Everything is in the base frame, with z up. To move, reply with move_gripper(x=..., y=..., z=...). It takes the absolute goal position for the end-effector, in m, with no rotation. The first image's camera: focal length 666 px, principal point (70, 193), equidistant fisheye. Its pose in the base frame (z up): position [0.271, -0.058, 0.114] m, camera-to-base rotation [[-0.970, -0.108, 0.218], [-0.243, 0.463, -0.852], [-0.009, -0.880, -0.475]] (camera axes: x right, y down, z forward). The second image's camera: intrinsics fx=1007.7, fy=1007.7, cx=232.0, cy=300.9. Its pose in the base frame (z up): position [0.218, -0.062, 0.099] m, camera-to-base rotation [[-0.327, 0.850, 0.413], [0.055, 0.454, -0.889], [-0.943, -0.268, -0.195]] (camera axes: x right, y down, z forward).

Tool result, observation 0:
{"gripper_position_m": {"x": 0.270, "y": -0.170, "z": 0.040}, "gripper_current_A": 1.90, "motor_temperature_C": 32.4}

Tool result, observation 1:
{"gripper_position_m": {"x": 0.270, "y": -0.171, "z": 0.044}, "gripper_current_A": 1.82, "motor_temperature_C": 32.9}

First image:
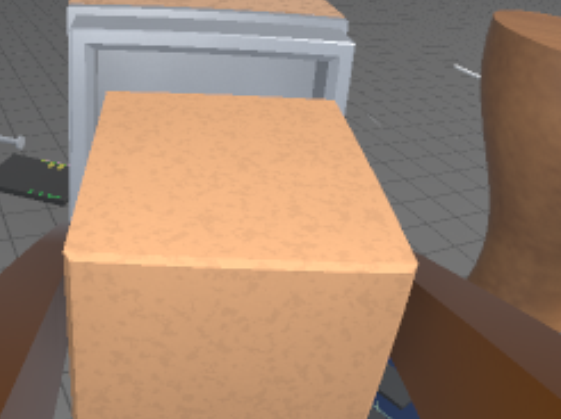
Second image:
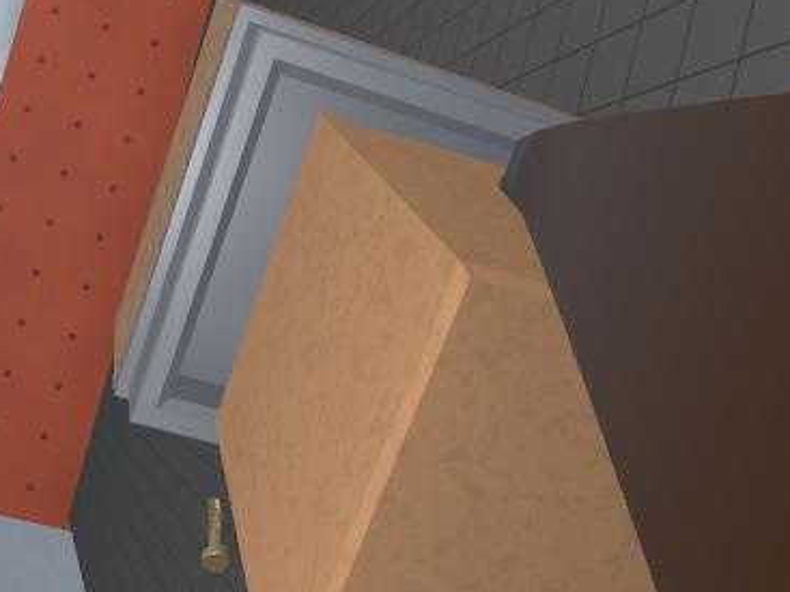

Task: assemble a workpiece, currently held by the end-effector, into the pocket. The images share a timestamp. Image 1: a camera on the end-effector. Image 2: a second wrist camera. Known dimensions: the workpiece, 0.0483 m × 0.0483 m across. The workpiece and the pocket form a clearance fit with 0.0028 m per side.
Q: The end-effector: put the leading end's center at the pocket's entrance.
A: move_gripper(x=0.273, y=-0.181, z=0.046)
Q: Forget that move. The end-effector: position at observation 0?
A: {"x": 0.270, "y": -0.170, "z": 0.040}
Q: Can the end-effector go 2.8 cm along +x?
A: move_gripper(x=0.298, y=-0.171, z=0.044)
